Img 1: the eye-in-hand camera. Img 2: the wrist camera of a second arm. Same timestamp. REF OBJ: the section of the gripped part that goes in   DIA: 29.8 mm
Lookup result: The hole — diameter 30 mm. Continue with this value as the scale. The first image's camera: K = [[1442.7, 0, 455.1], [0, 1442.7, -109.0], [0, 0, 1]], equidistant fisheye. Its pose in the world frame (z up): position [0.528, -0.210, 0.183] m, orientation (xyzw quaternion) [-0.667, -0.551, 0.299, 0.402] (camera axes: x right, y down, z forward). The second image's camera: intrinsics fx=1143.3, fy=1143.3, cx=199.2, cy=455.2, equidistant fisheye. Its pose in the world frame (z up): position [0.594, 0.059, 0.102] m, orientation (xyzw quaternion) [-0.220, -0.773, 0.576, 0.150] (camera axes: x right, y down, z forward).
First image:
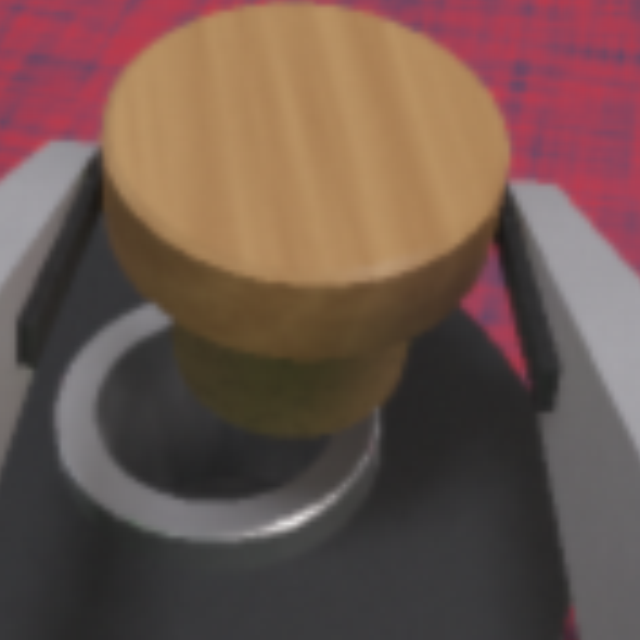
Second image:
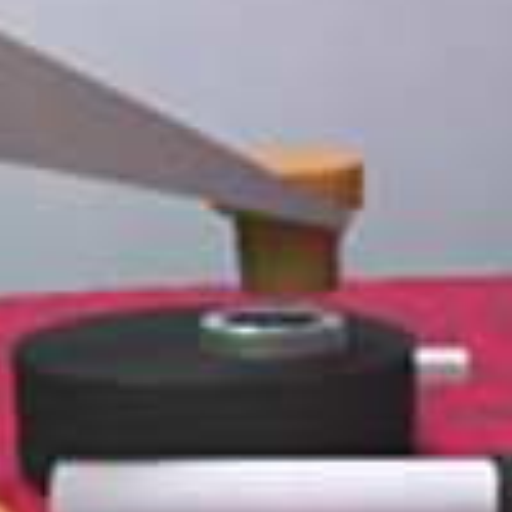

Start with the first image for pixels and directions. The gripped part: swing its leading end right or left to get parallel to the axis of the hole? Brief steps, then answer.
Leading end at [289, 343]
30 mm back along its center line: [303, 164]
If it were straight, that would be at [281, 152]
The difference has a component of 20.9 px right
At about 9.56 px/mm, that's 20.9 / 9.56 = 2.2 mm
Its top leans asin(2.2 / 30) = 4° that way, so its leading end points left
Answer: right

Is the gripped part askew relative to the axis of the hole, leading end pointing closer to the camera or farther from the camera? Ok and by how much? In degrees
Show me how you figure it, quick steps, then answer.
Leading end at [289, 343]
30 mm back along its center line: [303, 164]
If it were straight, that would be at [281, 152]
The difference has a component of 12.5 px closer to the camera
At about 6.22 px/mm, that's 12.5 / 6.22 = 2.0 mm
Its top leans asin(2.0 / 30) = 4° that way, so its leading end points farther from the camera
Answer: 4° farther

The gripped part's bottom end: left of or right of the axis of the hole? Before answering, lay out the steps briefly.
Leading end at [289, 343], hole at [216, 405]
Gap along the axis ≈ 10.2 mm
Pushed straight in, it lands at [291, 398]
Its miss has a component of 75.9 px right
Scale that way ≈ 8.15 px/mm
Offset = 75.9 / 8.15 = 9.3 mm
Answer: right
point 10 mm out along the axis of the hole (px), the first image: [210, 351]
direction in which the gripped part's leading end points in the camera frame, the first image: [-0.13, 0.83, 0.54]
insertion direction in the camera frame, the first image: [-0.04, 0.87, 0.50]
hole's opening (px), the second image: [271, 318]
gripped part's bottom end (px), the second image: [289, 287]
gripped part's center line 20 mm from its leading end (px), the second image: [287, 217]
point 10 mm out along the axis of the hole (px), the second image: [271, 284]
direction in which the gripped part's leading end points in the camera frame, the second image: [0.05, 0.92, 0.38]
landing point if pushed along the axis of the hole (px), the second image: [290, 323]
